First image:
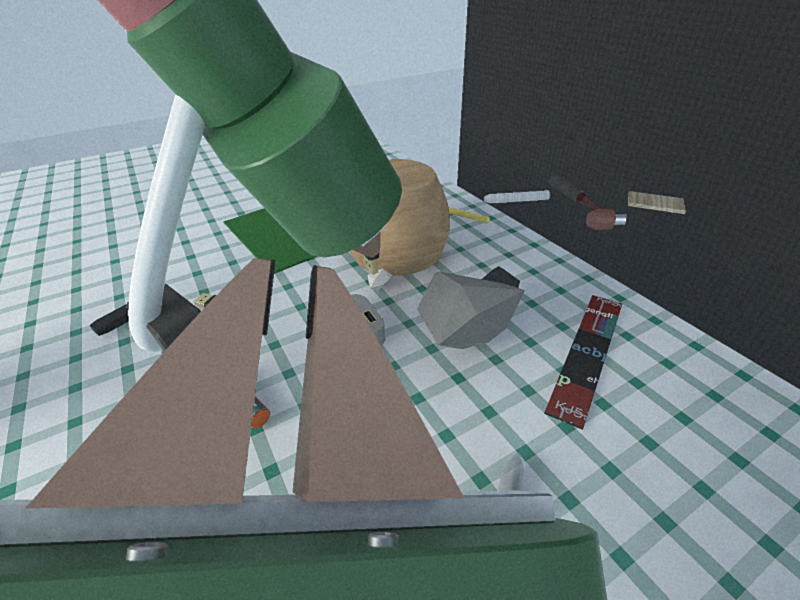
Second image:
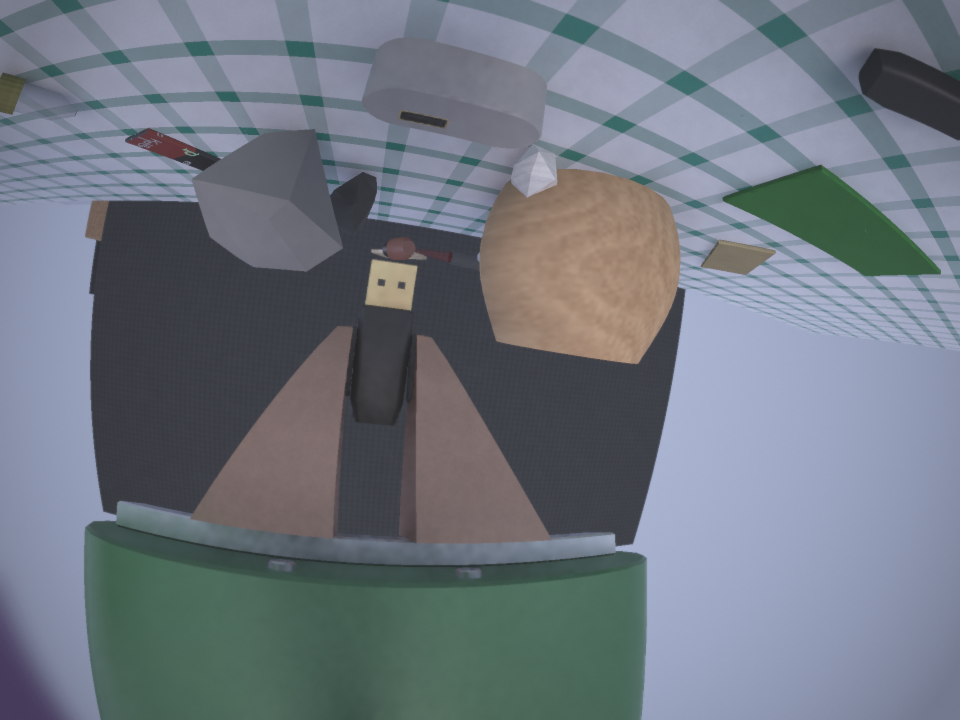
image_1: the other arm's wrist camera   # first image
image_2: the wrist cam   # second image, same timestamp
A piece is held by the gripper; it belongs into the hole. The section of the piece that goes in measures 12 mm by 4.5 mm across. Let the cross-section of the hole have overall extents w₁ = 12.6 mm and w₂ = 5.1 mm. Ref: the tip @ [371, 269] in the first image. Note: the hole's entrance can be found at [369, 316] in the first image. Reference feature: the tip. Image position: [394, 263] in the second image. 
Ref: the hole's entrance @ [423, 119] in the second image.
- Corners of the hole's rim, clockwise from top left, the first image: [362, 312], [369, 310], [376, 320], [370, 322]
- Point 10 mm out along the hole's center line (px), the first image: [368, 306]
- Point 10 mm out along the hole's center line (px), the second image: [416, 151]
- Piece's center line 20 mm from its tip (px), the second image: [383, 338]
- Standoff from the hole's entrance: 40.2 mm
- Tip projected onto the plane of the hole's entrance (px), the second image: [420, 126]
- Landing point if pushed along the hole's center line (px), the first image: [375, 314]
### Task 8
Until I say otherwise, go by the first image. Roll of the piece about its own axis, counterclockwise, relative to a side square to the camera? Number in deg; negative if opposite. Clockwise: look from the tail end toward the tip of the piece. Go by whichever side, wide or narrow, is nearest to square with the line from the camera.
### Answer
24.3
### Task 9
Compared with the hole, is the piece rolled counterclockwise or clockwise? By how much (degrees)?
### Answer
1.6° counterclockwise
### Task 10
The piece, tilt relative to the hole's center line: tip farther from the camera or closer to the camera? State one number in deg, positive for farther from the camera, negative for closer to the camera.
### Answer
0.0
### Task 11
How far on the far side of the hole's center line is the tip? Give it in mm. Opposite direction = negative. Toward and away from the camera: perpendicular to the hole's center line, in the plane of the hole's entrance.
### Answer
1.6
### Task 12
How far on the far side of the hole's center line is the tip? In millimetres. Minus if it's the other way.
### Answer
1.6
